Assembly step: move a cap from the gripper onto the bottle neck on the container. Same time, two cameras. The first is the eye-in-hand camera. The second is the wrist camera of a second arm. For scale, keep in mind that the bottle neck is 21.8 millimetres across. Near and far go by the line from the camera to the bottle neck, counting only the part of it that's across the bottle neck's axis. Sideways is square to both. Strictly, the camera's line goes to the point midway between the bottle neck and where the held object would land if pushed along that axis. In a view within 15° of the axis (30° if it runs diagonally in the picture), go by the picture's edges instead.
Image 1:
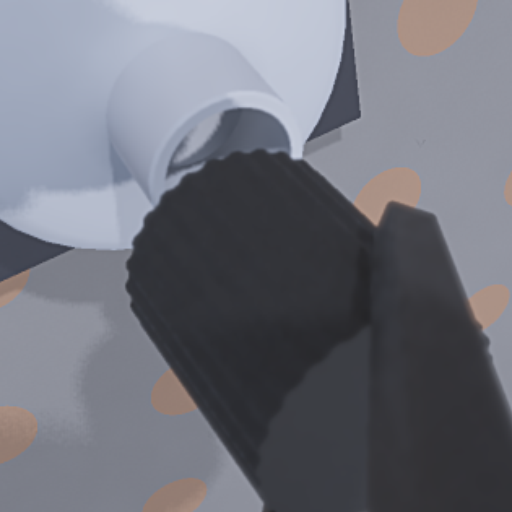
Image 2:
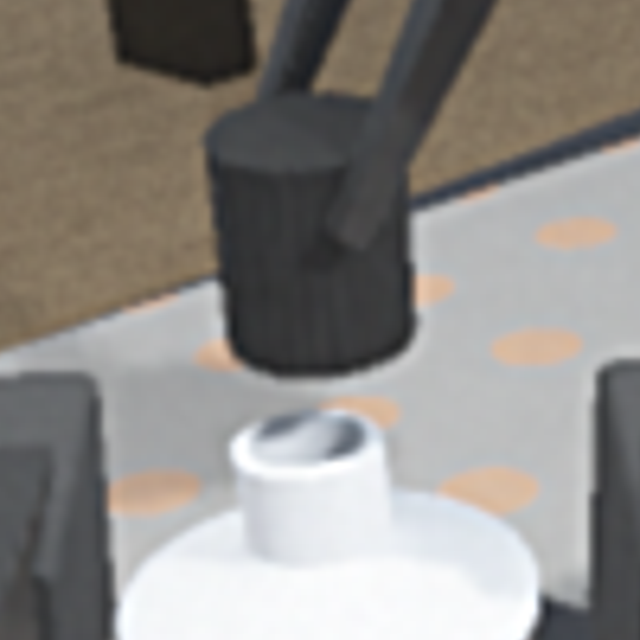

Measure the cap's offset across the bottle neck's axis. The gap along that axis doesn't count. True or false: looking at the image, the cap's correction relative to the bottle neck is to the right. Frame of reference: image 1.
True

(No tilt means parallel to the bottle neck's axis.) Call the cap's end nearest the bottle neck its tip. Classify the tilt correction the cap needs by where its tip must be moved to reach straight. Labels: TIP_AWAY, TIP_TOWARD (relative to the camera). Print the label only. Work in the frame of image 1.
TIP_TOWARD

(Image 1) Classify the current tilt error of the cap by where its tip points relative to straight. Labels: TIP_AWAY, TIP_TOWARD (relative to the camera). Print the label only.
TIP_AWAY

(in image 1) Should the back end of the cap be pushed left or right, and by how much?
Left, 4°
